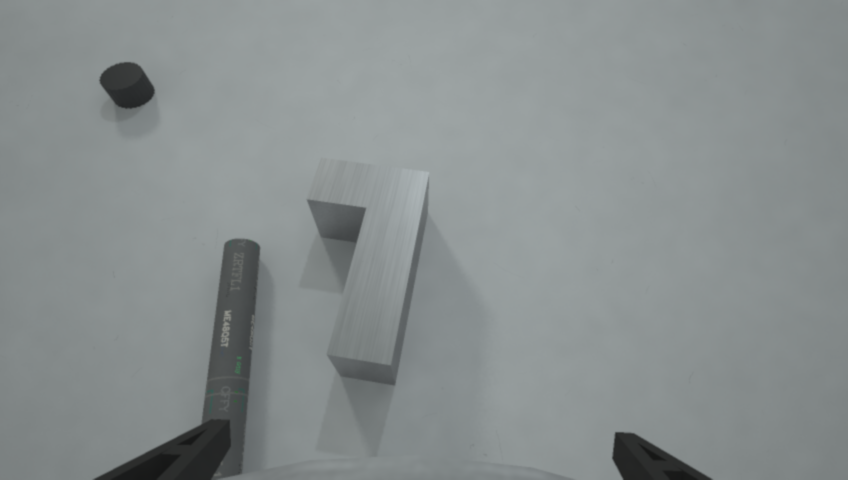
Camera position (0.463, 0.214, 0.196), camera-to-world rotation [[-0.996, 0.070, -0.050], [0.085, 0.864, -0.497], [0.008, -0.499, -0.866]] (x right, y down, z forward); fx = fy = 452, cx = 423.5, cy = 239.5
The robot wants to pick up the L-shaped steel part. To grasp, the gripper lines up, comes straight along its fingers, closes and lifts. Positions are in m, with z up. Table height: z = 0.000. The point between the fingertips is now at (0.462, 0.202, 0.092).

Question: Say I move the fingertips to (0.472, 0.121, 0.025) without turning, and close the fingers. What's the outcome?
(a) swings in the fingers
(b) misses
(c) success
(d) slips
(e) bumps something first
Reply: c
